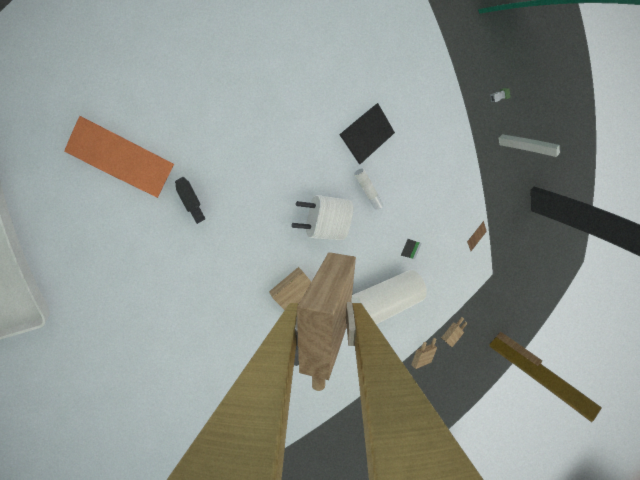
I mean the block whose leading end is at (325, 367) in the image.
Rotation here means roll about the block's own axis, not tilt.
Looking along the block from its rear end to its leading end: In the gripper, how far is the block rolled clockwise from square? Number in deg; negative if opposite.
15
